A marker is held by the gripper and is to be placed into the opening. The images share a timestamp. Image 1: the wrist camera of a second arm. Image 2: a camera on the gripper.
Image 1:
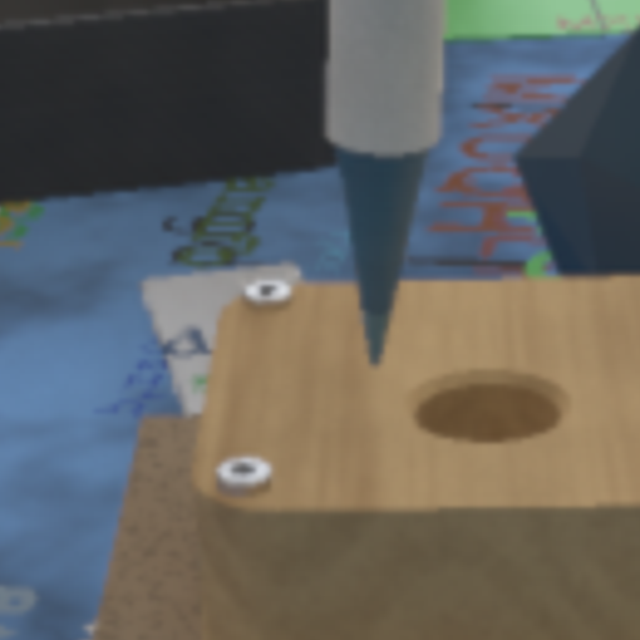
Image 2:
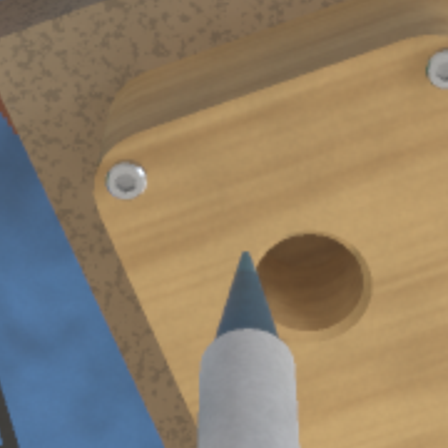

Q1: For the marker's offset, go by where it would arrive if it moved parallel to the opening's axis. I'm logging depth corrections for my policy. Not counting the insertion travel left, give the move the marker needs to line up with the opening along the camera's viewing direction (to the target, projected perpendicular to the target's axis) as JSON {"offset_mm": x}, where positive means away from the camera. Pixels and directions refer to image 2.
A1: {"offset_mm": 9.2}

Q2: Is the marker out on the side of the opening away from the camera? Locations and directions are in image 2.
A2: No

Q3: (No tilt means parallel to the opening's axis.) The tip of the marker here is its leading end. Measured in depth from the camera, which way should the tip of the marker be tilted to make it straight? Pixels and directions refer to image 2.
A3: Away from the camera

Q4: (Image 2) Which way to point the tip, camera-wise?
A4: Away from the camera.

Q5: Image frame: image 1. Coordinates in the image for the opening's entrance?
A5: [487, 404]

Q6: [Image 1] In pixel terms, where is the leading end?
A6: [374, 364]

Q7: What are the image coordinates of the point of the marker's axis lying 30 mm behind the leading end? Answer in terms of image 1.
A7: [384, 86]

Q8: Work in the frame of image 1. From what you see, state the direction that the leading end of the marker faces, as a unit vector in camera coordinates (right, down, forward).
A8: [-0.01, 0.94, 0.33]

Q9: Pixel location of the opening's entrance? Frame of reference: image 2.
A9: [308, 287]

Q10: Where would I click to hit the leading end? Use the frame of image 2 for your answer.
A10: [245, 254]

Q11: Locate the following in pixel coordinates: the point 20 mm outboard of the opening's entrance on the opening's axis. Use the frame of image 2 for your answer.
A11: [314, 365]

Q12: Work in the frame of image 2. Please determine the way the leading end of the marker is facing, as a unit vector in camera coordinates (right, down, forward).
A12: [-0.01, -0.41, 0.91]

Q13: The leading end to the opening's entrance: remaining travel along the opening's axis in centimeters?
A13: 0.71 cm

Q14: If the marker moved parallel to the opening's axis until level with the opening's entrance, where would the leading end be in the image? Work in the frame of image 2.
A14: [245, 229]

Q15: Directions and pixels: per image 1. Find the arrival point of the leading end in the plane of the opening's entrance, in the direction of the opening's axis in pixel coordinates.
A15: [377, 427]
